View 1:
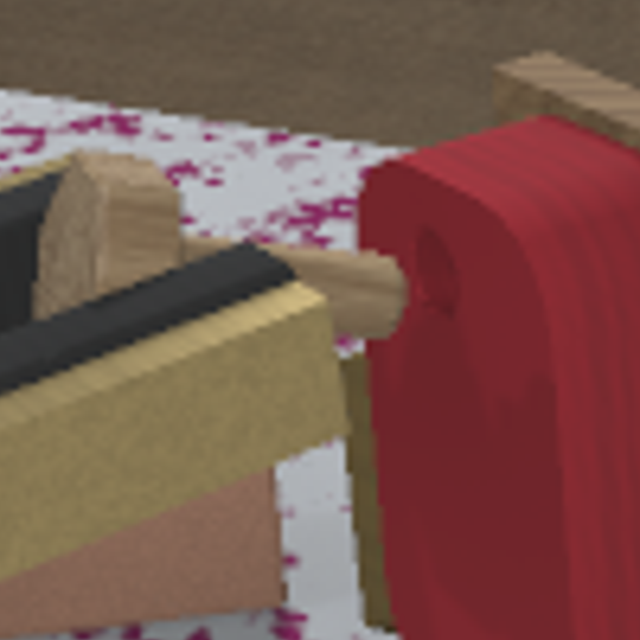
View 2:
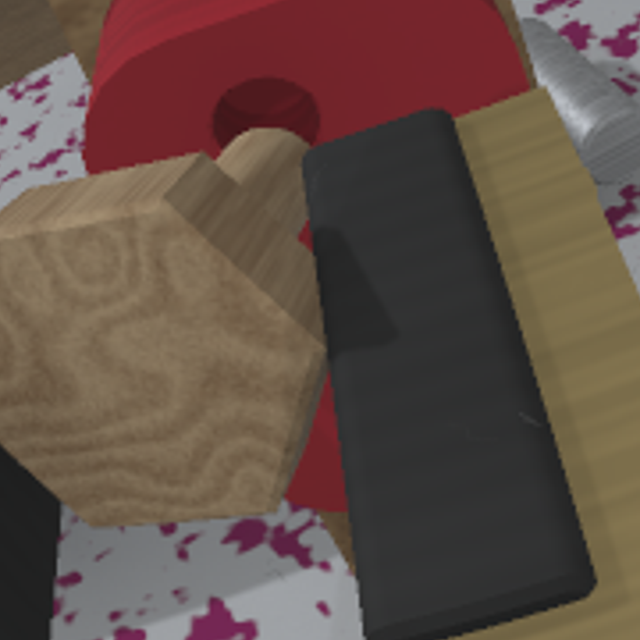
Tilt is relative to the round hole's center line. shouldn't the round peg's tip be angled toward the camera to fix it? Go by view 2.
yes
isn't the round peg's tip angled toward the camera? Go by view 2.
no
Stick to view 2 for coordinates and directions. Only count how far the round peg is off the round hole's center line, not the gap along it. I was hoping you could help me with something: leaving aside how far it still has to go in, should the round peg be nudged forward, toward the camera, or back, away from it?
forward
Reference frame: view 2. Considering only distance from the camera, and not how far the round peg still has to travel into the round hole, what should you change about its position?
Move it closer to the camera
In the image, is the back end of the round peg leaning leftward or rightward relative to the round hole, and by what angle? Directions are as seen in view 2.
Leftward, 15°
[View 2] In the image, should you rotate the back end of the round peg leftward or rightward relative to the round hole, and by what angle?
Rightward, 15°
